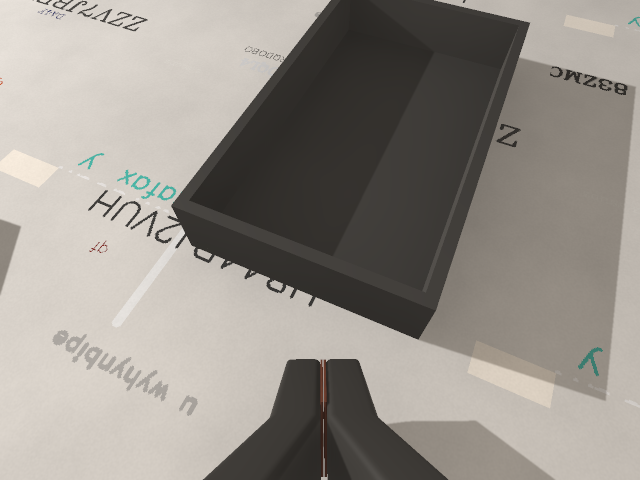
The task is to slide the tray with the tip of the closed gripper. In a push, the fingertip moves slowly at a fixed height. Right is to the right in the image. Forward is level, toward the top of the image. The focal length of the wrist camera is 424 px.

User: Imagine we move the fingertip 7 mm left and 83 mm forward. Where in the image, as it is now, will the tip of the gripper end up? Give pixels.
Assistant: (304, 164)

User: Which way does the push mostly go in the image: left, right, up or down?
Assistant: up

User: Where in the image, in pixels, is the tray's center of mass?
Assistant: (374, 133)

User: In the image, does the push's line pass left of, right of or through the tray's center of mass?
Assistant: Left of it

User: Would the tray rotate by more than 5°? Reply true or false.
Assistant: true

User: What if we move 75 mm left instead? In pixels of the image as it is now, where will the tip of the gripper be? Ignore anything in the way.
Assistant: (52, 392)

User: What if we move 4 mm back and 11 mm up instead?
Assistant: (323, 401)

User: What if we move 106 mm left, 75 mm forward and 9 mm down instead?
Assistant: (48, 195)
